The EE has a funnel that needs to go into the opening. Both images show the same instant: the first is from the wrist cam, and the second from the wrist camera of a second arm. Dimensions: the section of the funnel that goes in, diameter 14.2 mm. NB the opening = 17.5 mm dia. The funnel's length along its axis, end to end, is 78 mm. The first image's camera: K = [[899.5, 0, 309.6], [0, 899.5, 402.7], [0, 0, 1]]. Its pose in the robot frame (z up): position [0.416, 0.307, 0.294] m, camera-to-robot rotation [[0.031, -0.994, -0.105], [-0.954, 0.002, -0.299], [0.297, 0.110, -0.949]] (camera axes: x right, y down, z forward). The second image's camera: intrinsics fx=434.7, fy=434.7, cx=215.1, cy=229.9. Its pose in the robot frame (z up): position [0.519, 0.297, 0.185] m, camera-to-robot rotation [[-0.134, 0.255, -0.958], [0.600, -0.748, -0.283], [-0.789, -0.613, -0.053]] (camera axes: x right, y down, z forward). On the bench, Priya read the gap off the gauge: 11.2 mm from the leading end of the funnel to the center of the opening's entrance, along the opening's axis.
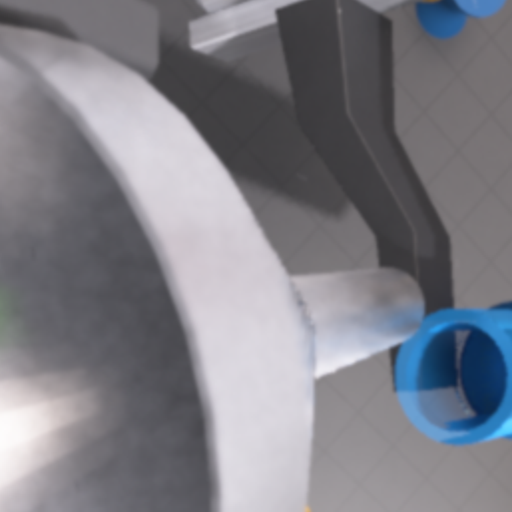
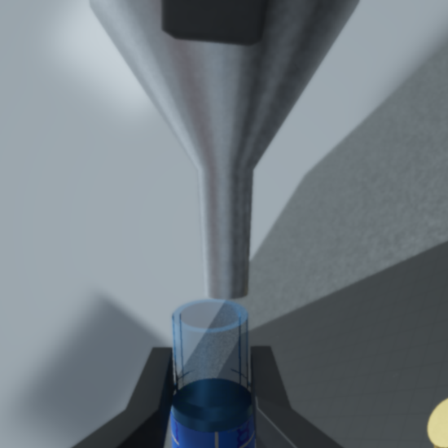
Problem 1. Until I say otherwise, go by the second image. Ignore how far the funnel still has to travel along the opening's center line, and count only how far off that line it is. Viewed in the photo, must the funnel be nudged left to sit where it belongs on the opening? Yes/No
Yes

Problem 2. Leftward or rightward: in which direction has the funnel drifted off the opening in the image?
Rightward

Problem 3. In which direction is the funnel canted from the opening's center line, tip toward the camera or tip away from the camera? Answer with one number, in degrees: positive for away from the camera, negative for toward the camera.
-8

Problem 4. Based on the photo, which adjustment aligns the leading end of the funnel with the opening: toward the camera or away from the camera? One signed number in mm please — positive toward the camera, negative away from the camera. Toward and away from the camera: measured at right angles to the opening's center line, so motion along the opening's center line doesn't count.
-11.6
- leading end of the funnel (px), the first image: [390, 305]
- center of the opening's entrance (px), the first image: [455, 377]
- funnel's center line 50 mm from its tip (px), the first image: [162, 362]
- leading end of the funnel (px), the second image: [225, 293]
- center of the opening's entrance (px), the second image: [209, 314]
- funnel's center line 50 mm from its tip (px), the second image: [224, 90]
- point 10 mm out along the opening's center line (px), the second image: [209, 281]
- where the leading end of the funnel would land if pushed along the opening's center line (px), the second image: [226, 333]
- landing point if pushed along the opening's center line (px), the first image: [424, 307]
